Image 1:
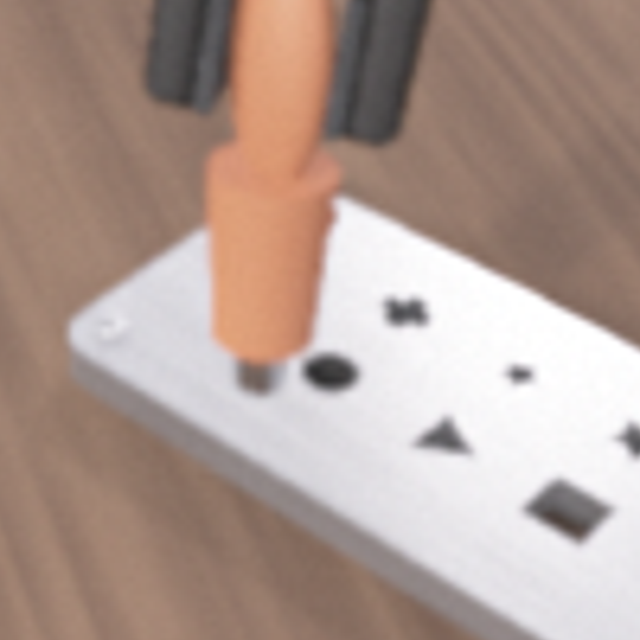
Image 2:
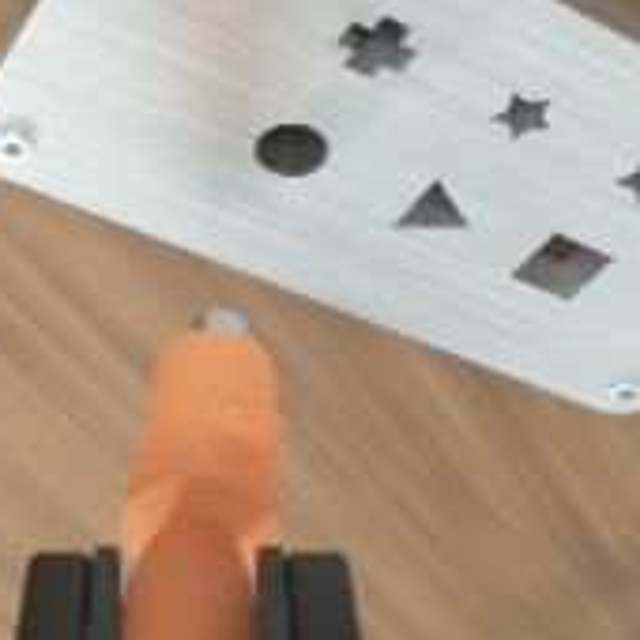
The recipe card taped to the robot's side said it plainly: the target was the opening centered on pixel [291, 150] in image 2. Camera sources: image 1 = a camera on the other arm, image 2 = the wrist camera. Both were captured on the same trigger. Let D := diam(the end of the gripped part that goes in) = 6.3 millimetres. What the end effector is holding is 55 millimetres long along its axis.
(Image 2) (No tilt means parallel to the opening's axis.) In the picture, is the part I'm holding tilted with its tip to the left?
No

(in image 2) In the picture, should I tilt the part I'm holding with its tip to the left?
Yes

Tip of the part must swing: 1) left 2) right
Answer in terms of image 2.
1

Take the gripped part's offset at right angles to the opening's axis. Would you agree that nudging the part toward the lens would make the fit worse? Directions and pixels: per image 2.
No

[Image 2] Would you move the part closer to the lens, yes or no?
Yes

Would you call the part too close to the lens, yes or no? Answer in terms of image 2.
No

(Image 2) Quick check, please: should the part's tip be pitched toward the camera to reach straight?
Yes

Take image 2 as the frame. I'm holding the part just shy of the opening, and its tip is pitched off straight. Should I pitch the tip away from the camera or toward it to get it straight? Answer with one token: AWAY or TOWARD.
TOWARD

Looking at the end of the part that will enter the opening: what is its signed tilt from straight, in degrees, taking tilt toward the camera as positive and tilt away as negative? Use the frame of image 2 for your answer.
-9.5°

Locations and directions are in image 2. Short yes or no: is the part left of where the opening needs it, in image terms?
Yes

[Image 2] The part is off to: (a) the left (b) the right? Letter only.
a

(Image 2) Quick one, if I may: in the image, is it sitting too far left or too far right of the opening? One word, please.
left
